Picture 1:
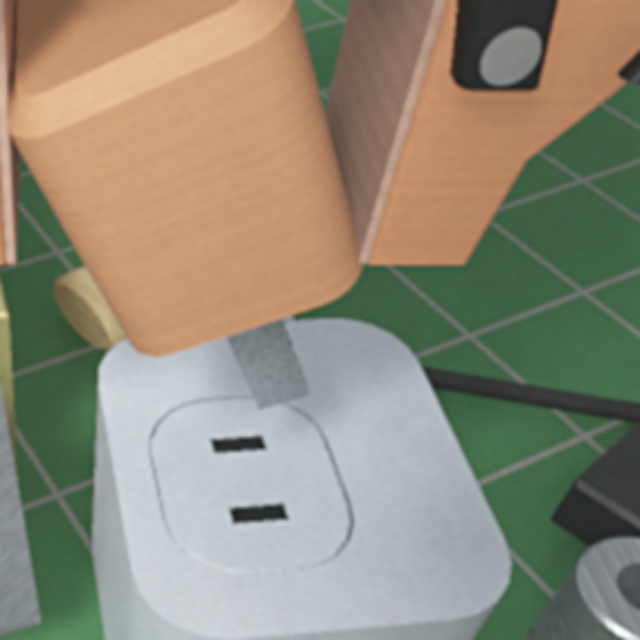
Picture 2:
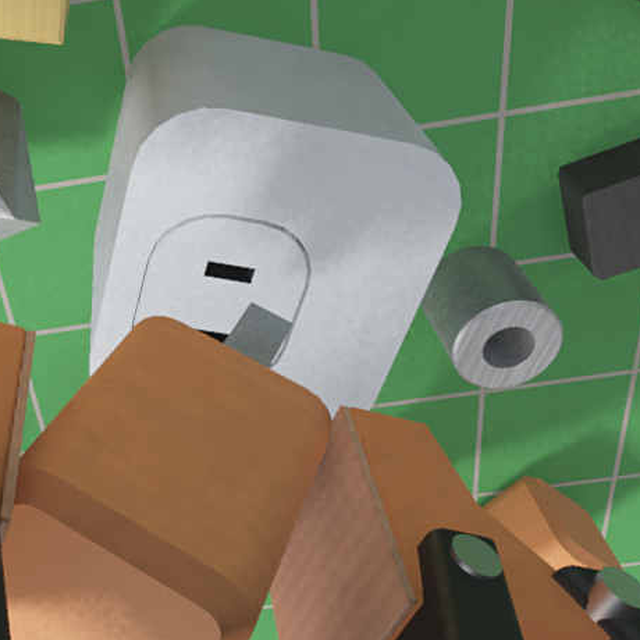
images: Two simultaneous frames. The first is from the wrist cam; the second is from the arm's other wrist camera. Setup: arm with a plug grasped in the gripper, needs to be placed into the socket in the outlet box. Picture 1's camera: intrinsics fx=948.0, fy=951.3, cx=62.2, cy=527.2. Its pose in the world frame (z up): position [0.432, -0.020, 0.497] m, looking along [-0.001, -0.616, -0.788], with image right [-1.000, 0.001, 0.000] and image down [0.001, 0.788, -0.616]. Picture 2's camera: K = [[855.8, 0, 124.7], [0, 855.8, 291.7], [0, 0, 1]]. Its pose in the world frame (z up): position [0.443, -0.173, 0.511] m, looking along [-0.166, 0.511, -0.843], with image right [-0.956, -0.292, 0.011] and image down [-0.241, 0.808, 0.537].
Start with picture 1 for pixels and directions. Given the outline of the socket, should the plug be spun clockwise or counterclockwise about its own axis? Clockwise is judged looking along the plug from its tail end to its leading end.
counterclockwise
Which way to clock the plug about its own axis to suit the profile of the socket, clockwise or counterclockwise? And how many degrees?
6 degrees counterclockwise
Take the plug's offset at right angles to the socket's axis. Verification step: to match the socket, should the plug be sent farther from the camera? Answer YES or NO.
NO
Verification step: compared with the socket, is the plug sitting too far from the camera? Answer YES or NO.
YES
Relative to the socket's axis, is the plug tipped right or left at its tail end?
left
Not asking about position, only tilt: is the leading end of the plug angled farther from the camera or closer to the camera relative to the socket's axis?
farther
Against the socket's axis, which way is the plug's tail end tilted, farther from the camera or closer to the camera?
closer
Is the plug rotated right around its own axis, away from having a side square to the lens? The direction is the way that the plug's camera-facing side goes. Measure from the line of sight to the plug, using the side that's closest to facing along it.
no
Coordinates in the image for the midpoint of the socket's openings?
(248, 478)
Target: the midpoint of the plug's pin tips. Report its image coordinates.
(276, 362)
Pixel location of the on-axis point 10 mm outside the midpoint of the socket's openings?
(260, 427)
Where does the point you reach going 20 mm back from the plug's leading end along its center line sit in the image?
(231, 248)
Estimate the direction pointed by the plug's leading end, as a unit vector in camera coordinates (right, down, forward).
[0.43, 0.50, 0.75]
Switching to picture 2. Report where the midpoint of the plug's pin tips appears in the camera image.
(253, 349)
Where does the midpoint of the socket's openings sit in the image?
(219, 306)
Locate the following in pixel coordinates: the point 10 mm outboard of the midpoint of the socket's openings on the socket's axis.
(226, 343)
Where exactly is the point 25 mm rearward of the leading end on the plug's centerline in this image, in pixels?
(189, 455)
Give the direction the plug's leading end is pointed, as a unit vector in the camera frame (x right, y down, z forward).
[0.42, -0.44, 0.80]
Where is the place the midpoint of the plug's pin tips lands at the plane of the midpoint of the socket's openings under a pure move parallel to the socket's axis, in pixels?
(238, 284)
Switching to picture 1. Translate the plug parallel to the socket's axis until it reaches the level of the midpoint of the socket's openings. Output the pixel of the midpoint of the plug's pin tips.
(255, 453)
